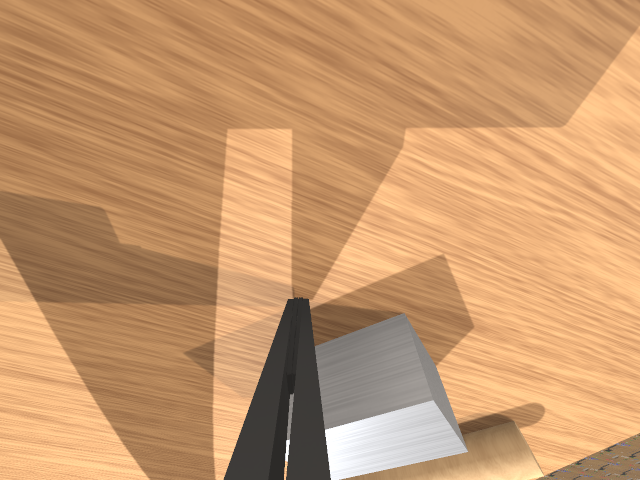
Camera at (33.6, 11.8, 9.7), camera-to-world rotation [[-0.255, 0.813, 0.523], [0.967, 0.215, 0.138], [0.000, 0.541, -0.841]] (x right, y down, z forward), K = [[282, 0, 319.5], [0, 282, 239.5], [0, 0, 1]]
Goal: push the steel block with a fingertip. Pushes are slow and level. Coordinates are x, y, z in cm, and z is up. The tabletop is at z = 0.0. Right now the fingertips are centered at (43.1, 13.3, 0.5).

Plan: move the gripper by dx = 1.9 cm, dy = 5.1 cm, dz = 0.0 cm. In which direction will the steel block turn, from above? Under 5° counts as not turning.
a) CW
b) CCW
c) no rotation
a

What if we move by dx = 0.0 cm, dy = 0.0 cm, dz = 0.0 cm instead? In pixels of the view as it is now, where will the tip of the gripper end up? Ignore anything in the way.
(299, 307)

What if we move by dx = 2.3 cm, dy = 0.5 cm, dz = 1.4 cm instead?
(296, 366)
